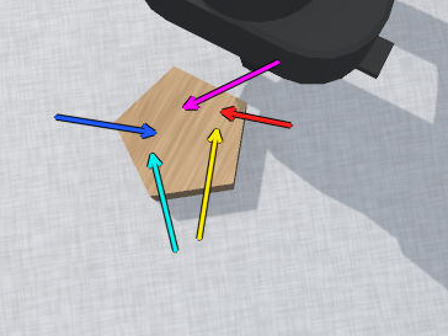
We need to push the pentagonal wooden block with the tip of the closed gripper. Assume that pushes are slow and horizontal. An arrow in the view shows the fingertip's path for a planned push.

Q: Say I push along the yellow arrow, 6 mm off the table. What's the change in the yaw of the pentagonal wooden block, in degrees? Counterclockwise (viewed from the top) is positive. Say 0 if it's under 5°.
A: 29
